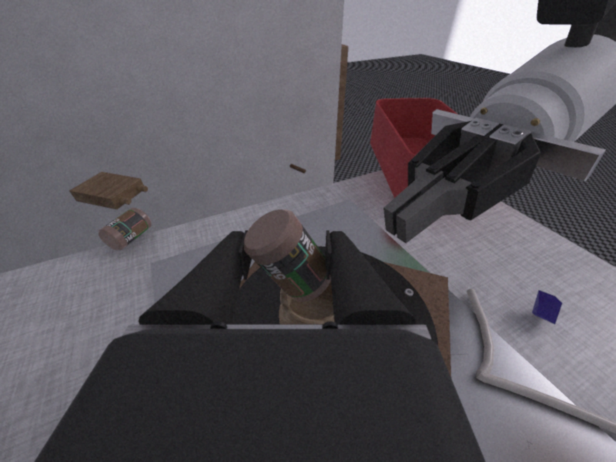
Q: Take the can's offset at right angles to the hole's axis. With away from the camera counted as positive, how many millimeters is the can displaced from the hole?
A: 4.1 mm
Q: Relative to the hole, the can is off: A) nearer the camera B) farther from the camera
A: B
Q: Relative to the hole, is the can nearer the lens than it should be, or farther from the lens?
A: Farther
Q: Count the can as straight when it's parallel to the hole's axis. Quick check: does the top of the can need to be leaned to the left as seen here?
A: No.
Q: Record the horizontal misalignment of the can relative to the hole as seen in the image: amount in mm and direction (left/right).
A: 1.9 mm left
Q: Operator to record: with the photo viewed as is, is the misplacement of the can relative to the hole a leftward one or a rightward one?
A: Leftward
